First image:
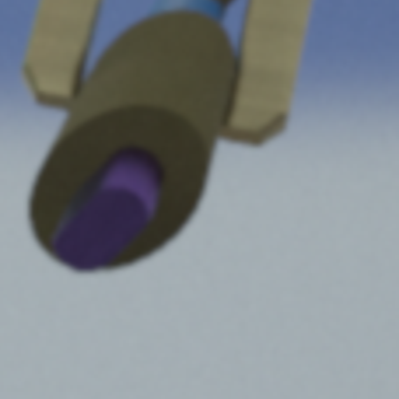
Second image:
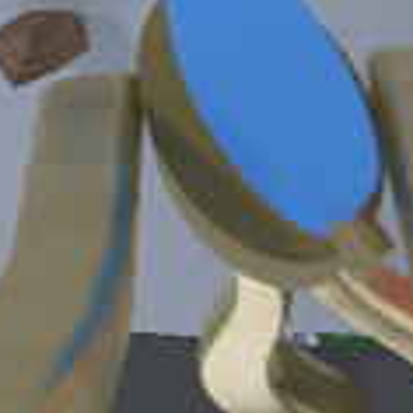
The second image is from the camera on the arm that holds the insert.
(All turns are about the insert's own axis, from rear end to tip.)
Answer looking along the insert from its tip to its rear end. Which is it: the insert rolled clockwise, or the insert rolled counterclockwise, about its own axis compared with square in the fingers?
Clockwise

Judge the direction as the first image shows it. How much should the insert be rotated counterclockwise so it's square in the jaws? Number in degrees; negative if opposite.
30

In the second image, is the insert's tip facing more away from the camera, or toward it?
Away
